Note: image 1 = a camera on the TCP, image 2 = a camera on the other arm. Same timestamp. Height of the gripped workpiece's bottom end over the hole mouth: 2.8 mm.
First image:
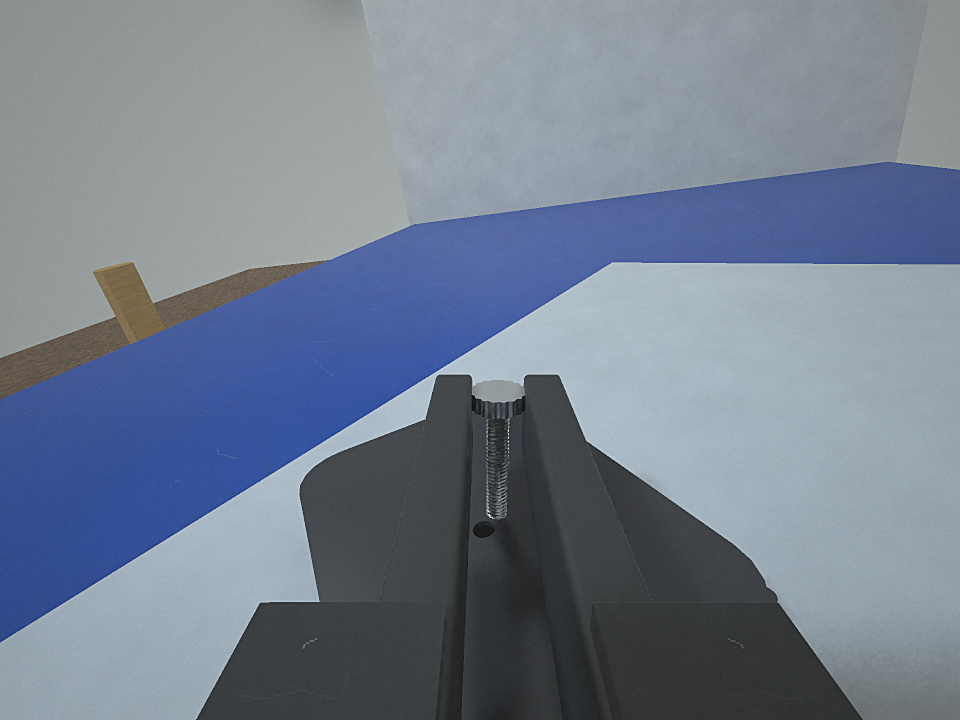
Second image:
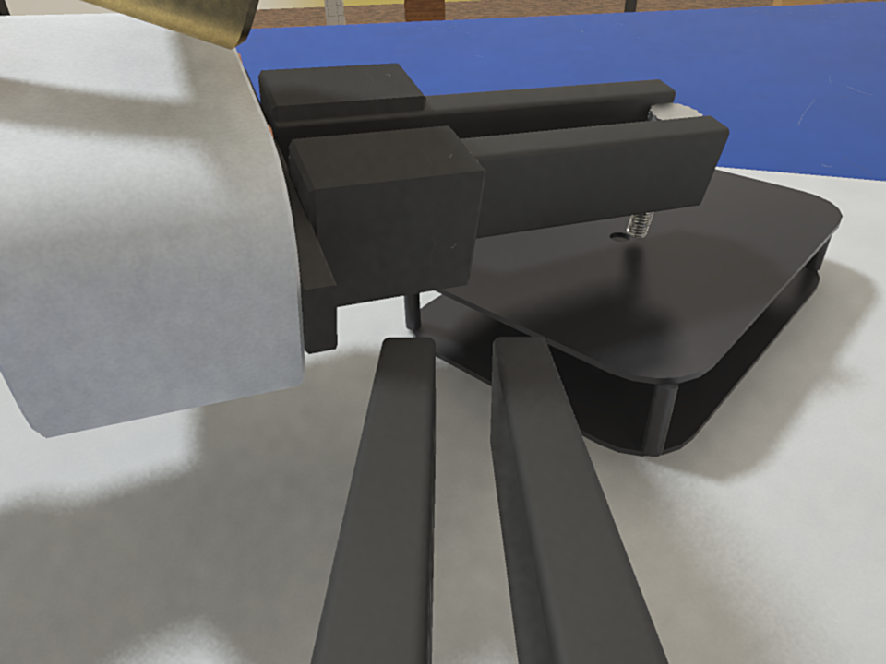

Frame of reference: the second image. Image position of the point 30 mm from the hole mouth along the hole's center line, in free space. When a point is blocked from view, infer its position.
(633, 142)
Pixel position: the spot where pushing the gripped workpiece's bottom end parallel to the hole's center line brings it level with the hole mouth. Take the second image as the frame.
(634, 241)
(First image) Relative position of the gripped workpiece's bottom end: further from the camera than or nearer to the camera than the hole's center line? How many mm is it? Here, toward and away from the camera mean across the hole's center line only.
further, 2.0 mm
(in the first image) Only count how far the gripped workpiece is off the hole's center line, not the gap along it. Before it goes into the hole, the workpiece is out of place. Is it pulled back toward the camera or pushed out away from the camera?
Pushed out
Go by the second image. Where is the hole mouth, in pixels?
(619, 237)
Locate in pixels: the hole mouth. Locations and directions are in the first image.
(483, 529)
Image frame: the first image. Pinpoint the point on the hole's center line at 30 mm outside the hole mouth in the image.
(465, 440)
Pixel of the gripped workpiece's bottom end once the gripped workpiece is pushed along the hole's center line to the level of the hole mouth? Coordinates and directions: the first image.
(498, 520)
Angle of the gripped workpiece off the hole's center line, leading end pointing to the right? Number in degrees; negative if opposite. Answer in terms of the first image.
-9.3
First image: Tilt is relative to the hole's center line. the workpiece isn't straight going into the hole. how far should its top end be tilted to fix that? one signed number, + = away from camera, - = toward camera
-2.6°
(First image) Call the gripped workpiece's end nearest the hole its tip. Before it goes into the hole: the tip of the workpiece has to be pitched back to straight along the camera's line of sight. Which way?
Away from the lens
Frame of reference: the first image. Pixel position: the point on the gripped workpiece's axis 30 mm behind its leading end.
(498, 418)
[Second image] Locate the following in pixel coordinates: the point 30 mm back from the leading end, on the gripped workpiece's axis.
(667, 141)
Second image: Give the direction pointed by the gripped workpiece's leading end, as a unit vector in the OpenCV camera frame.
[-0.09, 0.73, 0.68]
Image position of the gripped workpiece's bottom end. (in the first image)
(496, 513)
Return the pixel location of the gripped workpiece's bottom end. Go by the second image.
(636, 233)
